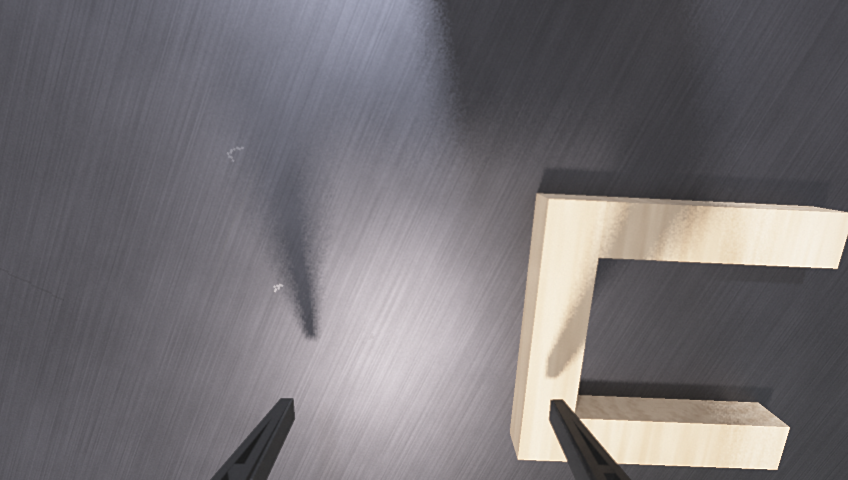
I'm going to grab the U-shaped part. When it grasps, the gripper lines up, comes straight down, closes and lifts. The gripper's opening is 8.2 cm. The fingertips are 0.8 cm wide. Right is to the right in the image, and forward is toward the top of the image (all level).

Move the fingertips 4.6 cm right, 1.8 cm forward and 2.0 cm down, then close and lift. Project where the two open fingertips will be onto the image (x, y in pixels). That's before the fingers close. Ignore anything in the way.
(435, 327) and (662, 328)

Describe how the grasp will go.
It's held firmly, and lifts cleanly.
